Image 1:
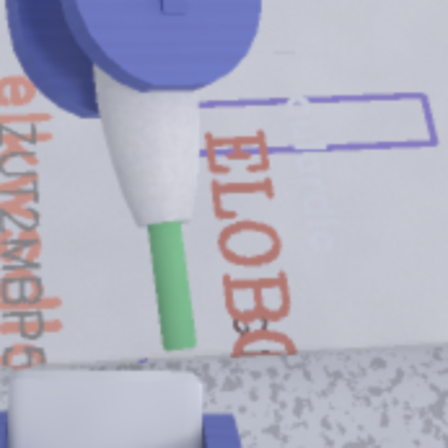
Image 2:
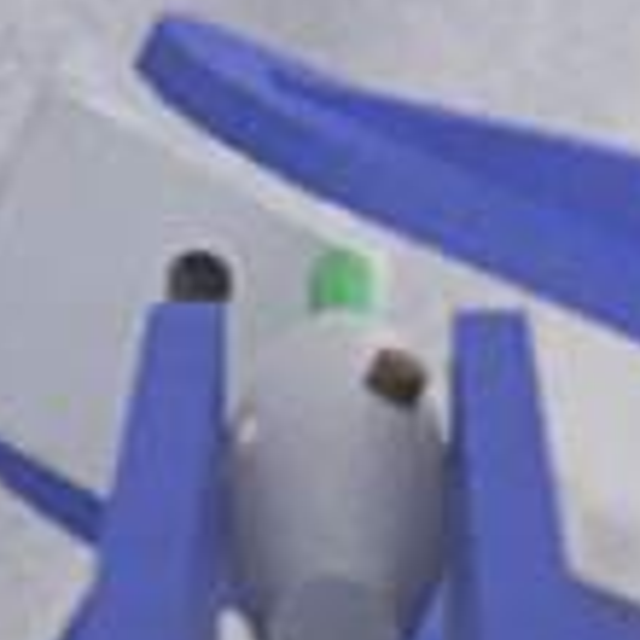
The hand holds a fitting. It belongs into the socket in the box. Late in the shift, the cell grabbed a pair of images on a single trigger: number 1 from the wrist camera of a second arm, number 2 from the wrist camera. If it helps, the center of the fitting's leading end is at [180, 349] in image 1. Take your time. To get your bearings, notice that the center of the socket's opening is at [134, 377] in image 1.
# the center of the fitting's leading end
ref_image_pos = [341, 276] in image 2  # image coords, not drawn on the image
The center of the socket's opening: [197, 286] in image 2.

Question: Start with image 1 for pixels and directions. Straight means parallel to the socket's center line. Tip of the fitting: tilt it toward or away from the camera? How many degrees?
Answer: Toward, 5°
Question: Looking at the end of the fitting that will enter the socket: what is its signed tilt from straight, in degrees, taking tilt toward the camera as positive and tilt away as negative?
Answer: -5°
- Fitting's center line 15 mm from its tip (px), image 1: [162, 209]
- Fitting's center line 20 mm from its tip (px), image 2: [338, 411]
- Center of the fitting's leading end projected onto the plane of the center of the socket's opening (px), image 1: [180, 373]
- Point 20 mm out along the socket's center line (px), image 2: [174, 360]
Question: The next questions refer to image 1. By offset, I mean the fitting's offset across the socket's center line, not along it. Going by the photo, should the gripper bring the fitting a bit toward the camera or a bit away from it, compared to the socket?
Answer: A bit away from the camera, 7 mm.
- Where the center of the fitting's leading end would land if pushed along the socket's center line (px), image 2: [342, 269]
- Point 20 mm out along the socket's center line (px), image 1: [135, 199]
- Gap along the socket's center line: 0.2 cm
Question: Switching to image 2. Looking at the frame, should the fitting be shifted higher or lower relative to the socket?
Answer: Lower
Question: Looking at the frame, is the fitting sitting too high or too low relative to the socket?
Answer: Too high
